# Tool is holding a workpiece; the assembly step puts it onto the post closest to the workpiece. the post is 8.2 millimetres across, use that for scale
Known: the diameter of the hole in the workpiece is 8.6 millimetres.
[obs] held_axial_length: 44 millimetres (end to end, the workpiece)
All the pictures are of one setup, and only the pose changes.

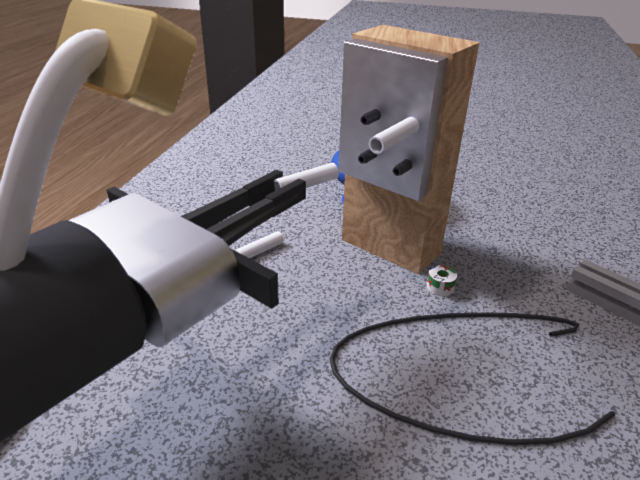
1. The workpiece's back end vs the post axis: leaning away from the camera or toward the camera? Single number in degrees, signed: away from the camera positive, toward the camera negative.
15

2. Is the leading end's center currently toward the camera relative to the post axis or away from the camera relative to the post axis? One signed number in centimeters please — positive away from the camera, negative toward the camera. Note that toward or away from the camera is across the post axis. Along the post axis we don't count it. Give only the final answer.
0.09
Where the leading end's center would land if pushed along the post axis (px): (359, 157)
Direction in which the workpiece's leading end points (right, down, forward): [0.84, -0.31, 0.45]

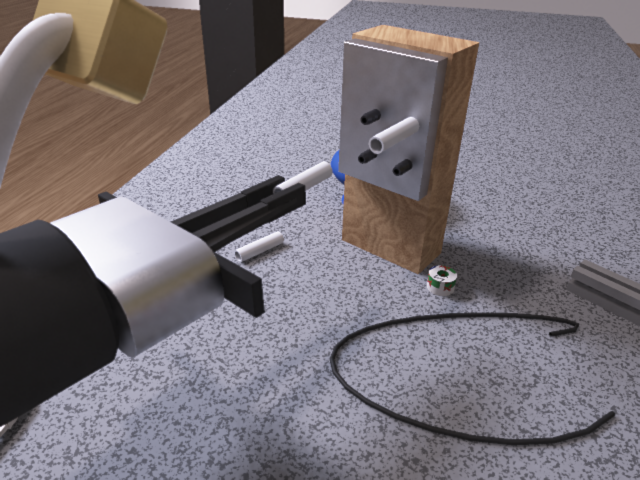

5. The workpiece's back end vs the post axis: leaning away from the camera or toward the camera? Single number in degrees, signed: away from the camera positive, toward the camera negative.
2

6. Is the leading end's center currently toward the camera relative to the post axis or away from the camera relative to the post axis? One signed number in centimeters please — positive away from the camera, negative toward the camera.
-0.50
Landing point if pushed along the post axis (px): (362, 149)
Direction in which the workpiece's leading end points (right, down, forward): [0.65, -0.43, 0.63]

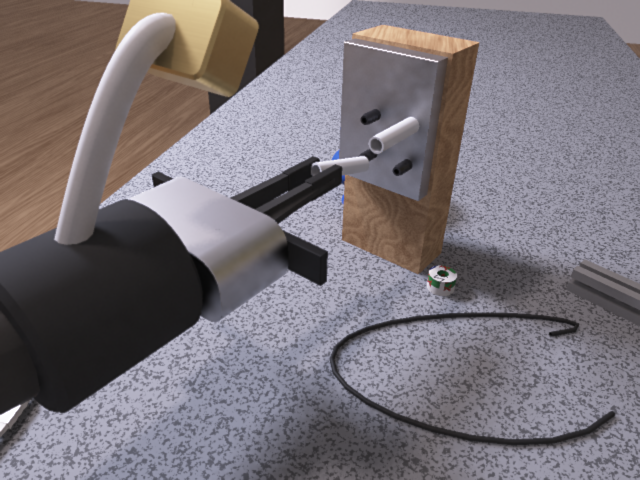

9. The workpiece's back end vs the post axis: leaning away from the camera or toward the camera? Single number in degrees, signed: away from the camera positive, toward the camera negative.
3

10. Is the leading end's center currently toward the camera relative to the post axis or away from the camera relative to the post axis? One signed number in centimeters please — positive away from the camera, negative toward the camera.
-0.28
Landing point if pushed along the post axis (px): (366, 162)
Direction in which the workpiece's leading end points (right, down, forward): [0.77, -0.19, 0.61]

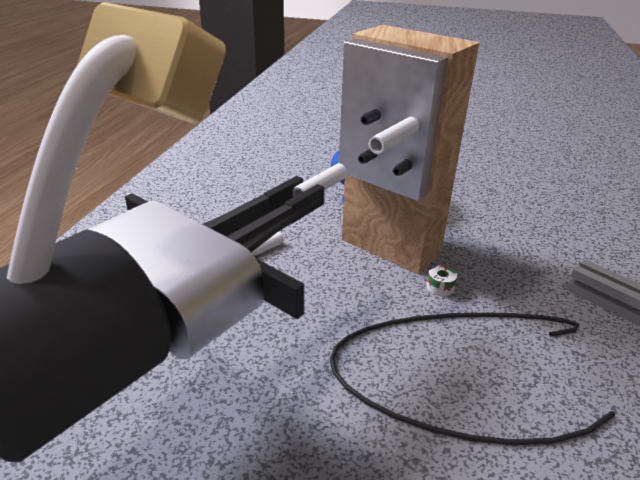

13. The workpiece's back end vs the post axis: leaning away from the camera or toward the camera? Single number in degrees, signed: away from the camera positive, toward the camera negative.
0

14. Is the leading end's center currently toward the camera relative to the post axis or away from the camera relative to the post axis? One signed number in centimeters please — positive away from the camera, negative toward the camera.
0.00
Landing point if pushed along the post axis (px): (361, 159)
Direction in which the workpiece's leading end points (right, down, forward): [0.62, -0.43, 0.66]

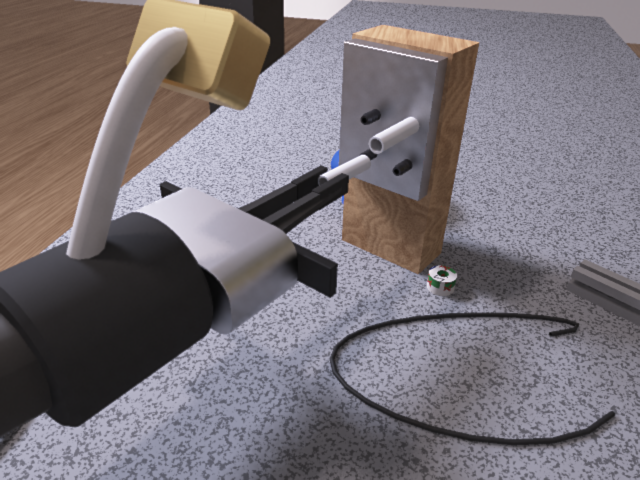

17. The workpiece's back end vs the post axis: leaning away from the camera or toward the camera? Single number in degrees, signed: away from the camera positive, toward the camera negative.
2

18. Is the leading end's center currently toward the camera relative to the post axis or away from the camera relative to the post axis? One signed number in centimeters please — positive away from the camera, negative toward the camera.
-0.29
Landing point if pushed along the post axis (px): (366, 161)
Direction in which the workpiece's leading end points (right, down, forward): [0.66, -0.41, 0.63]

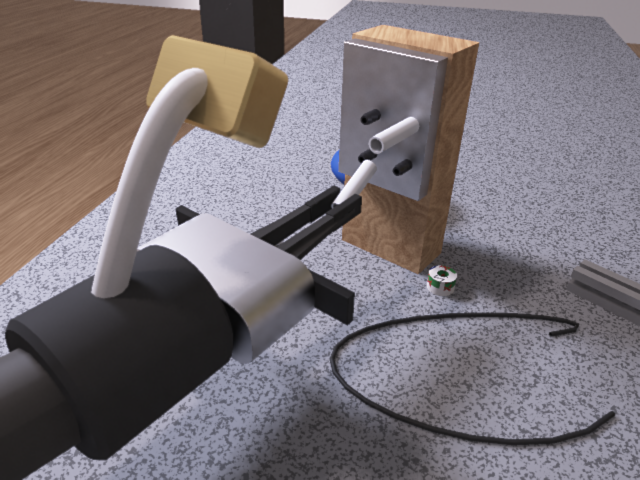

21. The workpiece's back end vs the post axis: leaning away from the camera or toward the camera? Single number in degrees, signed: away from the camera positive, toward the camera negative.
10

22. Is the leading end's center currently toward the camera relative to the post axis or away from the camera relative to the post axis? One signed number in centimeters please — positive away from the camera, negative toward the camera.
-0.60
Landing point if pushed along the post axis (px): (372, 164)
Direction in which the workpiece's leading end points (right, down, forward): [0.52, -0.72, 0.46]

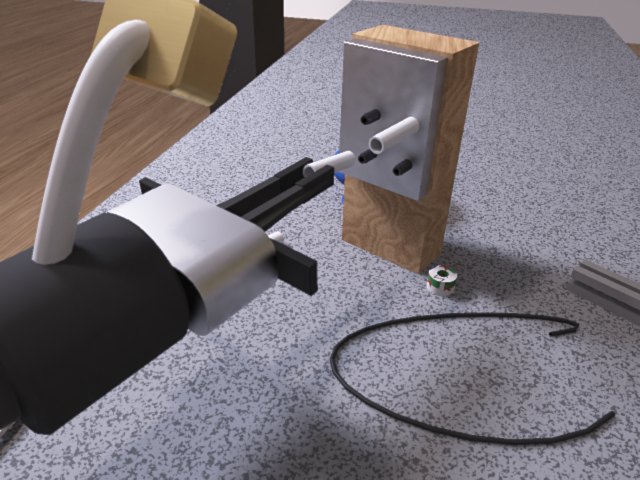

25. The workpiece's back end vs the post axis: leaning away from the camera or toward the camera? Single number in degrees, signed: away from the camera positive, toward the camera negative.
-5
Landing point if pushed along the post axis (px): (359, 153)
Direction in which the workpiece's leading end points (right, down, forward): [0.62, -0.32, 0.72]
